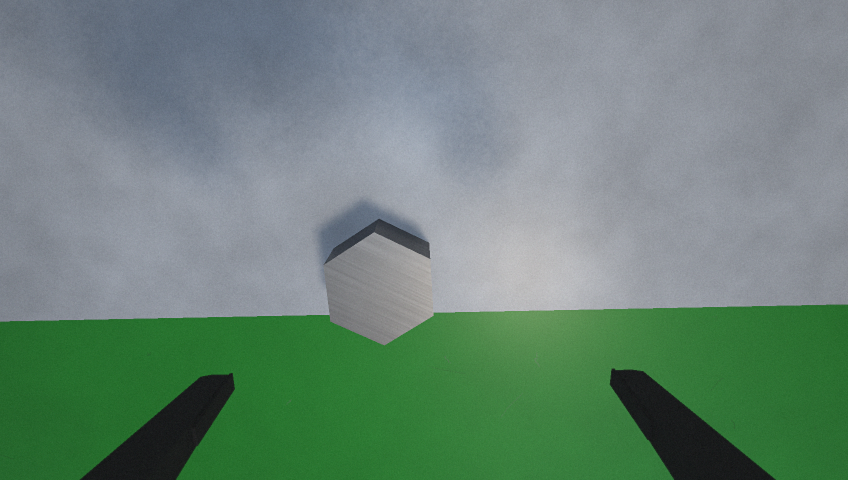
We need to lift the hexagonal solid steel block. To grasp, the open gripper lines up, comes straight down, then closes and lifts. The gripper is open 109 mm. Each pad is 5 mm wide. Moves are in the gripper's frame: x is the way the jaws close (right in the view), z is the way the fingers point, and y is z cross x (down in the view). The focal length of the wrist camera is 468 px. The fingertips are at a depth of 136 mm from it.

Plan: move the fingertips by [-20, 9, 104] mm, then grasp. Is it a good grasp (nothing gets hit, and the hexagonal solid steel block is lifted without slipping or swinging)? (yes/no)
yes
